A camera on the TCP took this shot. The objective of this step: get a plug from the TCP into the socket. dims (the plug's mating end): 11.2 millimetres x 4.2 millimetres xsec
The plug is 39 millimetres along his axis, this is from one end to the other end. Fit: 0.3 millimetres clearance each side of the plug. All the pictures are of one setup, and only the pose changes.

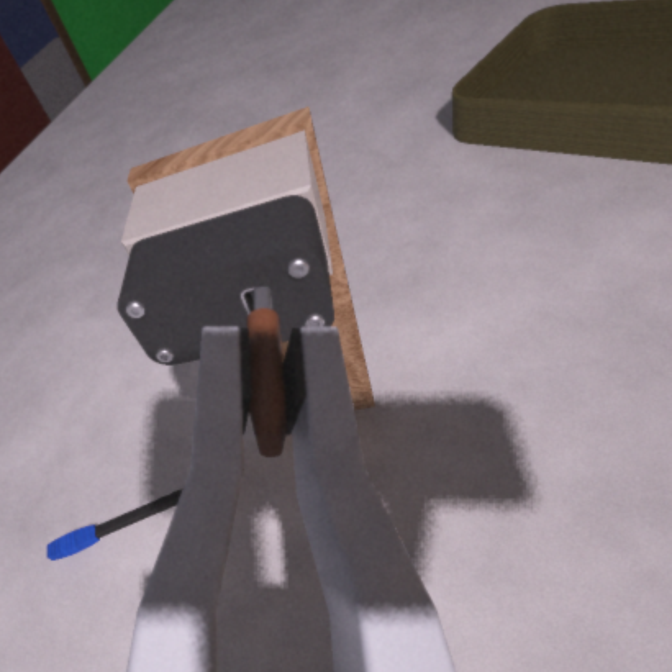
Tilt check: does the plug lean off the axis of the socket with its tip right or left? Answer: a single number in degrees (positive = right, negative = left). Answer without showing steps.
-2
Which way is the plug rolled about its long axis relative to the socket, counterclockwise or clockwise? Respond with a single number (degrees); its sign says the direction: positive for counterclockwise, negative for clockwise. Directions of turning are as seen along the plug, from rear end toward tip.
-11
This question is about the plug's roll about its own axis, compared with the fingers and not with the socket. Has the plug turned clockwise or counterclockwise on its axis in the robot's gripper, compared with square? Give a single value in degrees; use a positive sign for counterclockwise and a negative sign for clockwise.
10

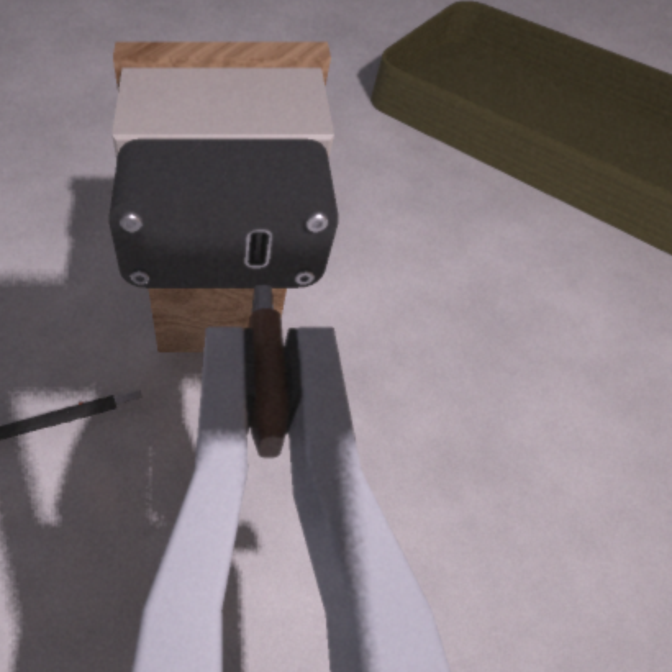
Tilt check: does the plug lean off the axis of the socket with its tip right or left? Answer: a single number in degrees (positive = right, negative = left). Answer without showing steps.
0
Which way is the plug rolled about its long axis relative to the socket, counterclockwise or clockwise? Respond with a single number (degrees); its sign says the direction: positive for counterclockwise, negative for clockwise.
0
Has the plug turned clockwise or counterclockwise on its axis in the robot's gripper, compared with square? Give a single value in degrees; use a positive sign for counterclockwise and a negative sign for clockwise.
0

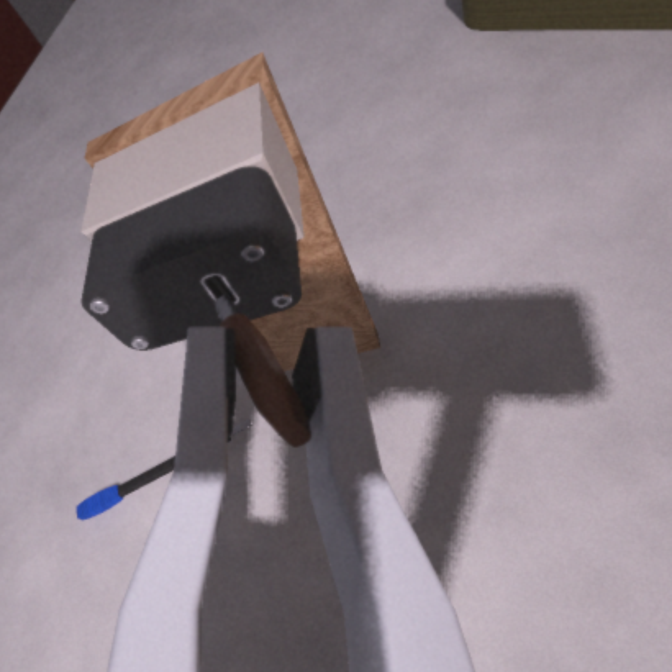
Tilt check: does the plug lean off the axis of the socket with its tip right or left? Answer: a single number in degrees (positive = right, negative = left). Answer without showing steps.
-20
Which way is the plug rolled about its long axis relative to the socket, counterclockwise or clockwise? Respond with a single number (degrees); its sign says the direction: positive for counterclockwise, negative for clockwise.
3
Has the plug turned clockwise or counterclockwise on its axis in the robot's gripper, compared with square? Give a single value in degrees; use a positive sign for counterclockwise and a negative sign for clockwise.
32

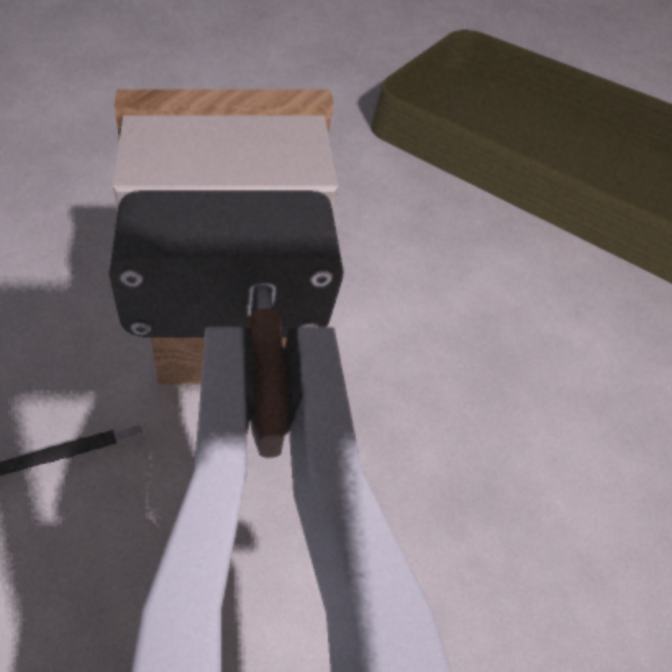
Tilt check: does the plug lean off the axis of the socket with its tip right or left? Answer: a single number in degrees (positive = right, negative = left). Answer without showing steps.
0
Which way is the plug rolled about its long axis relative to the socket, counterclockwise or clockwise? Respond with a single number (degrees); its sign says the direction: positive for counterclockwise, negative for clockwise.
2
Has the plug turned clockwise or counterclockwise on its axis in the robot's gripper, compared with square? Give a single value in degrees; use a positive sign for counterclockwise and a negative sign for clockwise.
2

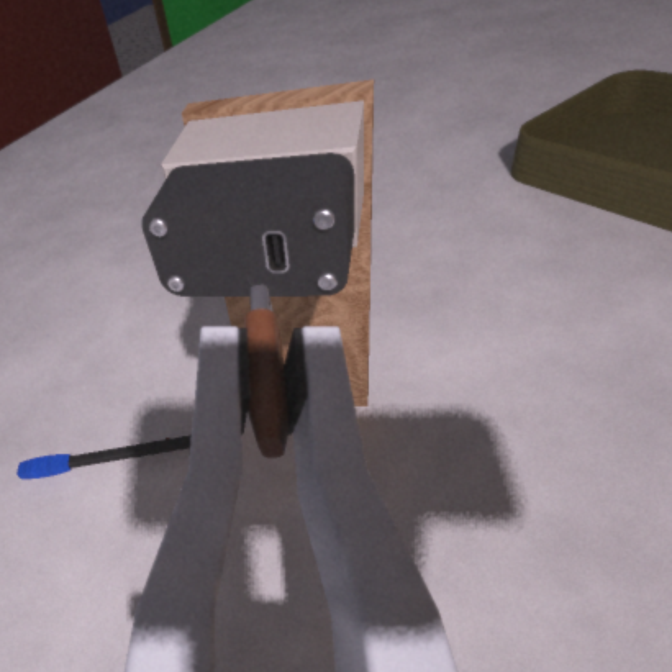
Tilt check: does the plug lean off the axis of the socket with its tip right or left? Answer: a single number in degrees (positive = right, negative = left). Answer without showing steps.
-15
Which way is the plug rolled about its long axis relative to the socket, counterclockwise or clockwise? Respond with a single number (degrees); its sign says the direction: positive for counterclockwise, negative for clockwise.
1
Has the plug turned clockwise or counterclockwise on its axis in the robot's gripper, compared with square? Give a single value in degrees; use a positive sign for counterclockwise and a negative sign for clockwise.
14

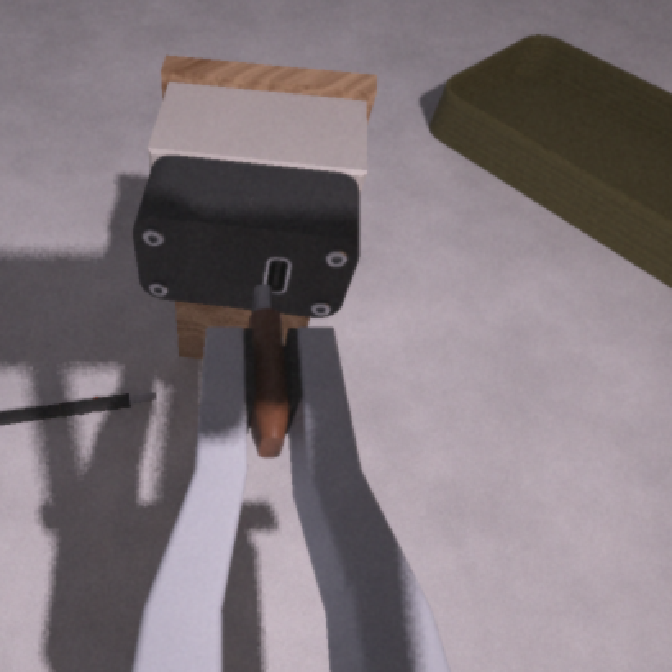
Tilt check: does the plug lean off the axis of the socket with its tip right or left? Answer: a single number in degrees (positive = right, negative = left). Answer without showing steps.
-8
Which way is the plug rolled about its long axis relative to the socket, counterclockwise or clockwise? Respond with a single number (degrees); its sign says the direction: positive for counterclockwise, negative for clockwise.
1
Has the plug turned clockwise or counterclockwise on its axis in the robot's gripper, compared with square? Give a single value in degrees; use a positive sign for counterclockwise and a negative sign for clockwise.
0

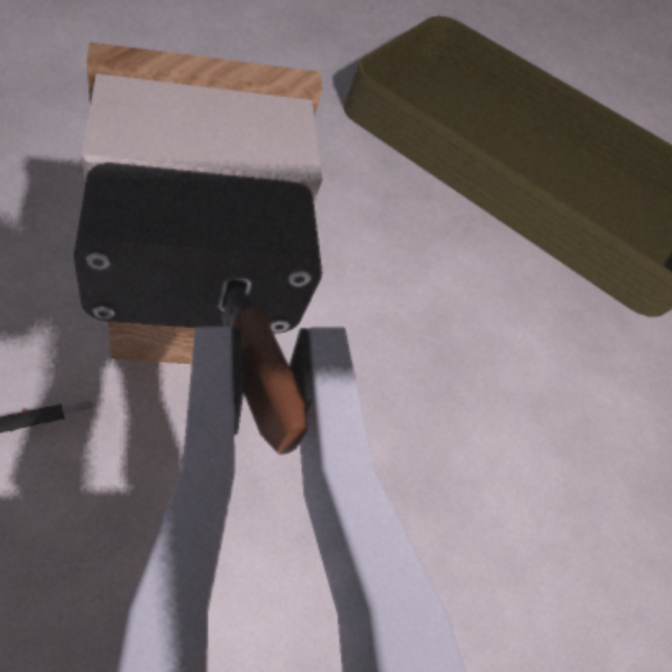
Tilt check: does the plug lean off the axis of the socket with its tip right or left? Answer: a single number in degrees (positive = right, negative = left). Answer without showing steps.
-17
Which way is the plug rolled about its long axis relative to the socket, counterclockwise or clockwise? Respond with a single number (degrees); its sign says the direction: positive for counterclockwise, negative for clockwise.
-3
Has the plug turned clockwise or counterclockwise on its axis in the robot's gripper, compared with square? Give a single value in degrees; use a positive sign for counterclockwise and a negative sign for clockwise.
-9
